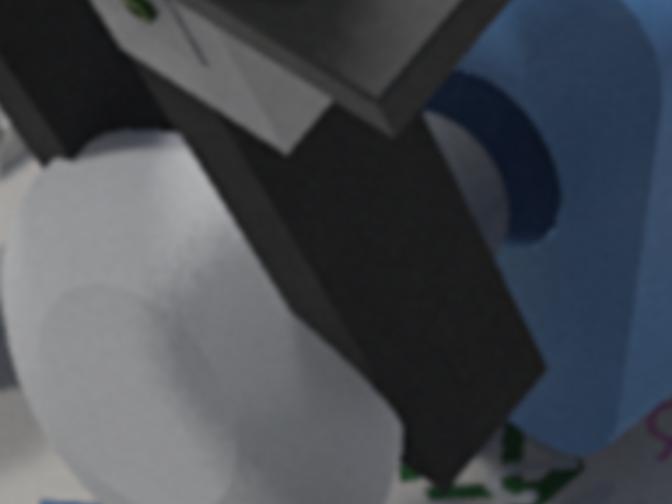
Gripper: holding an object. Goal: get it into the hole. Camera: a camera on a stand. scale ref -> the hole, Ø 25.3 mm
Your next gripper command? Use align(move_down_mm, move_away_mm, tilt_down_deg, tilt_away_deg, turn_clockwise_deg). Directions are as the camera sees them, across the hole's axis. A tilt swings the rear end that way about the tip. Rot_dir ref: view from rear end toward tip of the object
align(0.1, -4.2, 0, 9, 0)
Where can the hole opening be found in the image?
(482, 160)
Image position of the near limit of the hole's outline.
(533, 125)
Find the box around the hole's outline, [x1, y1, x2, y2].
[408, 71, 559, 248]
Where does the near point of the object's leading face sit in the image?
(488, 155)
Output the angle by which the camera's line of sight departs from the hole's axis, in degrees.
53 degrees
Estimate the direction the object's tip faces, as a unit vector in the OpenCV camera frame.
[0.64, -0.46, 0.62]
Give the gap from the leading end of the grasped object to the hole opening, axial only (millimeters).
5.4 mm
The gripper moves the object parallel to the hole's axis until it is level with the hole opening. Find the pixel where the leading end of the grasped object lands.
(465, 171)
